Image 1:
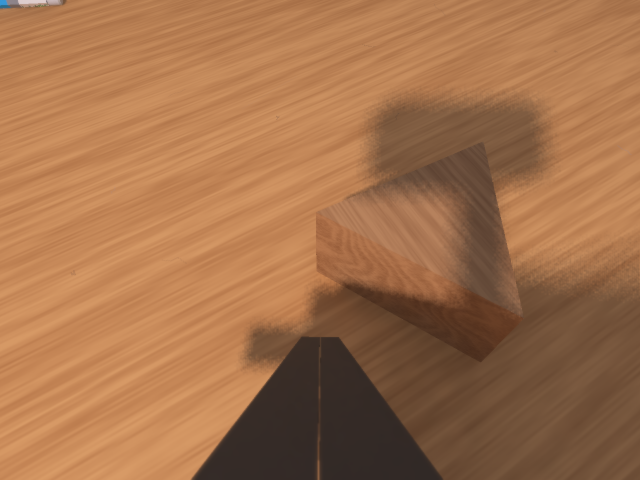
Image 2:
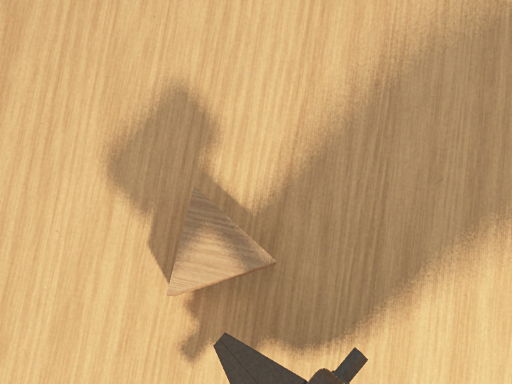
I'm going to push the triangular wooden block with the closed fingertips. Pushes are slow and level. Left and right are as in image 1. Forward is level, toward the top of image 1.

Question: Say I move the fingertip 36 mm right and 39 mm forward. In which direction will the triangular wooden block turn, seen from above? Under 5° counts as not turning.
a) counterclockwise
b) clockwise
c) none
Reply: c
